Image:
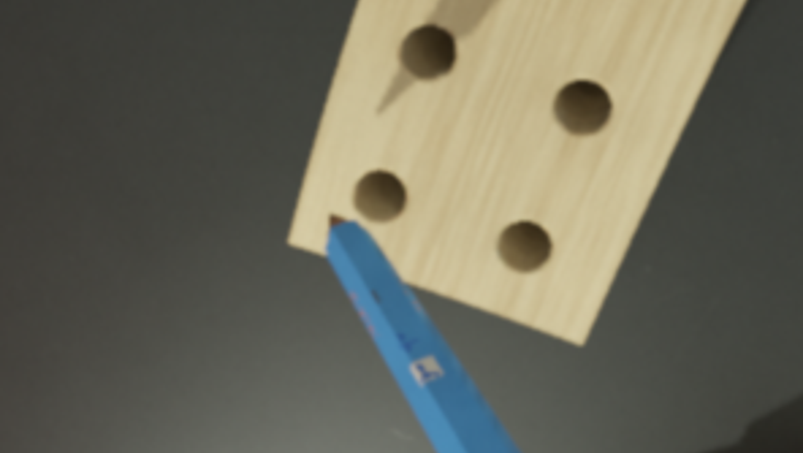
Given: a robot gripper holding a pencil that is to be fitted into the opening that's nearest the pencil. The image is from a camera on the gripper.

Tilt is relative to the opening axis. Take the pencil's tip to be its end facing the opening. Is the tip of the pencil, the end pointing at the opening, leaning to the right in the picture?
No
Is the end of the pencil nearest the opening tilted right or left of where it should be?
left
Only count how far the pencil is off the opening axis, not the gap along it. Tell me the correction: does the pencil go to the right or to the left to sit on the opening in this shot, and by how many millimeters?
To the right, 6.5 millimeters
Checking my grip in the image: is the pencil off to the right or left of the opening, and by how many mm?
Left, 6.5 mm
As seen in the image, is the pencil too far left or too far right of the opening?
Too far left
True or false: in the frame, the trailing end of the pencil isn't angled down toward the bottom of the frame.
False
